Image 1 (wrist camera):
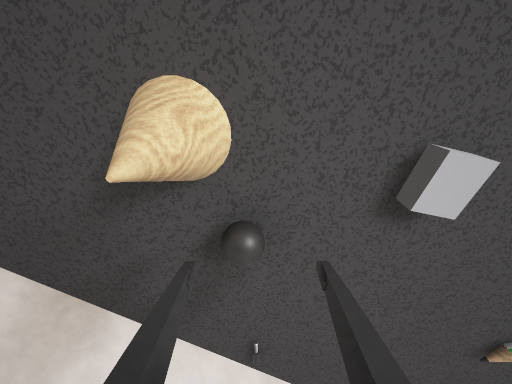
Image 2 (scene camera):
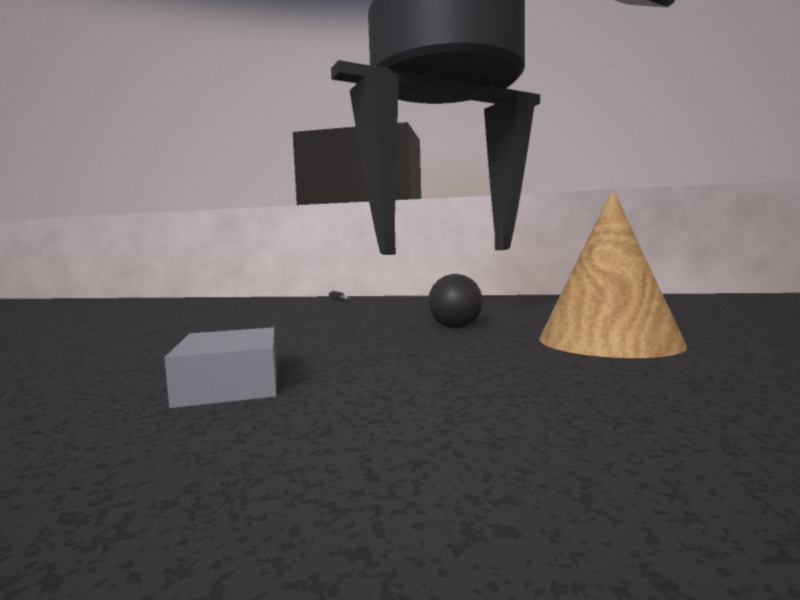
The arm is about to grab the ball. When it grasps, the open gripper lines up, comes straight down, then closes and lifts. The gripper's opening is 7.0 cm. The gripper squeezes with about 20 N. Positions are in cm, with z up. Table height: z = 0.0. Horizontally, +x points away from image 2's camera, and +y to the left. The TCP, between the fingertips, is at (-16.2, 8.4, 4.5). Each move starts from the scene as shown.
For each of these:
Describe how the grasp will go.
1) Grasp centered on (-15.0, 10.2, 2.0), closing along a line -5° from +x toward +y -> The fingers miss it, and close on air.
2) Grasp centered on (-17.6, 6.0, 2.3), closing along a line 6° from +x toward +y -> A finger hits the ball on the way in.
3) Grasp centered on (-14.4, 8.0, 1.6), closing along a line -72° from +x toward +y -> It's held firmly, and lifts cleanly.
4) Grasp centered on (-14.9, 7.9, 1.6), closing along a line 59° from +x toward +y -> It's held firmly, and lifts cleanly.
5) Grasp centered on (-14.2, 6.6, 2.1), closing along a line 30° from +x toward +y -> It slips out as the fingers close.
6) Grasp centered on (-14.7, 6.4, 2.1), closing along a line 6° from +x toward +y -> It slips out as the fingers close.
